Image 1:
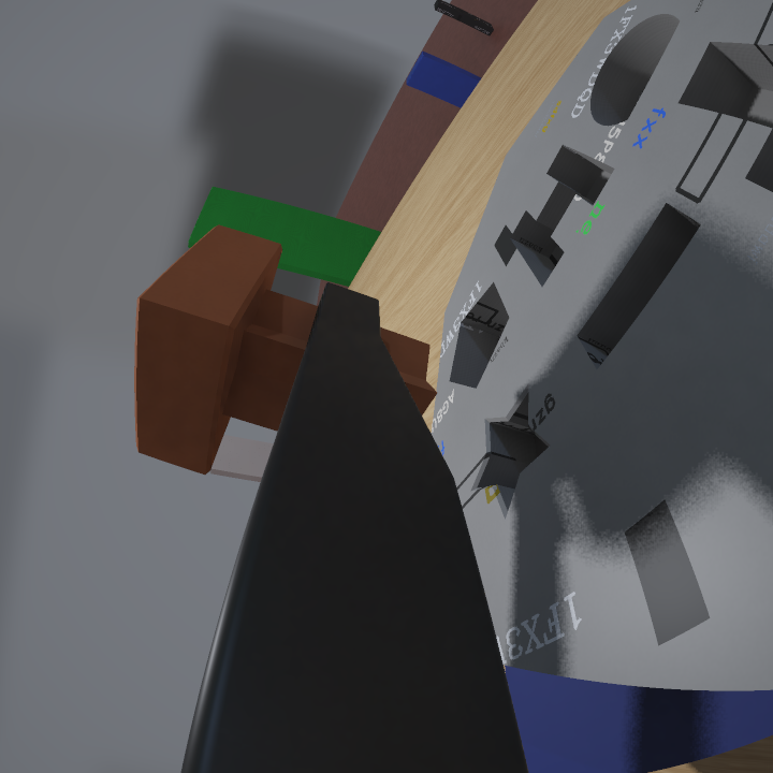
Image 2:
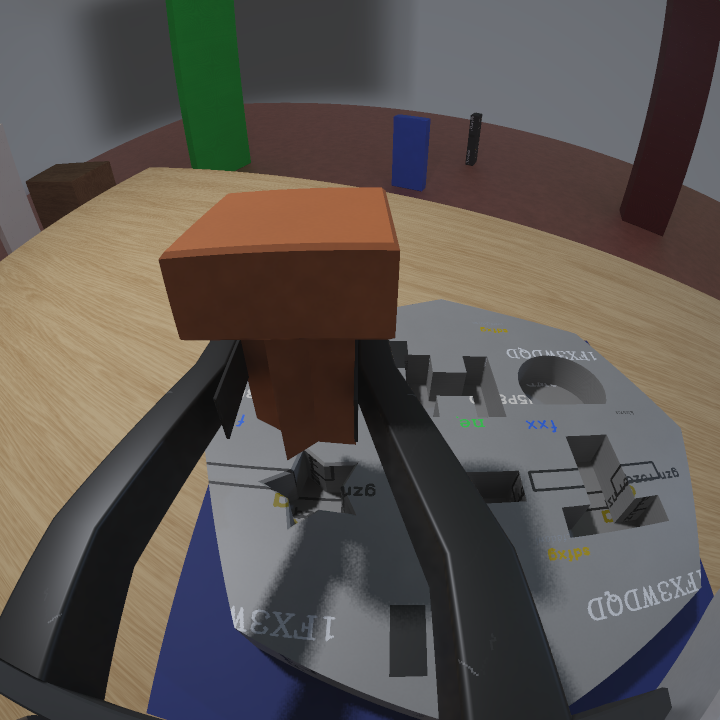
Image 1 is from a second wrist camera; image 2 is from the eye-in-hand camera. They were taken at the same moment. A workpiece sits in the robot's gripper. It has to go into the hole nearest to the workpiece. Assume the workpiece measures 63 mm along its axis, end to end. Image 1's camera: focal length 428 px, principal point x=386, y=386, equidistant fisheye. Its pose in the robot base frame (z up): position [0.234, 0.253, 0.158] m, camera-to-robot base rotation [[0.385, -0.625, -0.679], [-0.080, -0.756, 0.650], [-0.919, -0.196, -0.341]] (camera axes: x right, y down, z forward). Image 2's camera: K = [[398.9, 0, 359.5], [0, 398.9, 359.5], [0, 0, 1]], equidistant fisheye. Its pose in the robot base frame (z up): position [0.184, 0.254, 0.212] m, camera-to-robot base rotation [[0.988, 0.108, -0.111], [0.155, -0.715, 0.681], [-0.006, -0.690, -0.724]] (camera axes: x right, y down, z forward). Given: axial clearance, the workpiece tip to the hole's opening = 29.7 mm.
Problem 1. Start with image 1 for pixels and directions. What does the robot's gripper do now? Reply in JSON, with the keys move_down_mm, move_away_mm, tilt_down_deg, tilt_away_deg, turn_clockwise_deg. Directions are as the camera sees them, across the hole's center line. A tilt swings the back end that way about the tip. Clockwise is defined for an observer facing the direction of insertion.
{"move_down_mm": 3.9, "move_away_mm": -2.0, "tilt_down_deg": 0, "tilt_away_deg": 0, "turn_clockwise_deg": 2}
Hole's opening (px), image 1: x=506, y=451
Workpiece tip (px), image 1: x=410, y=407
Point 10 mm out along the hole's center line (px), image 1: x=475, y=442
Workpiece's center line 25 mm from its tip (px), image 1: x=317, y=378
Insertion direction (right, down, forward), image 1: [0.93, 0.29, 0.23]
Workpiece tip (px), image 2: x=310, y=419
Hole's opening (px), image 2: x=312, y=485
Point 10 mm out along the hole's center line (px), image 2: x=309, y=468
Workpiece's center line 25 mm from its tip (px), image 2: x=303, y=353
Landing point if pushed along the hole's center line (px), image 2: x=318, y=476
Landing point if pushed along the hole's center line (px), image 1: x=506, y=436
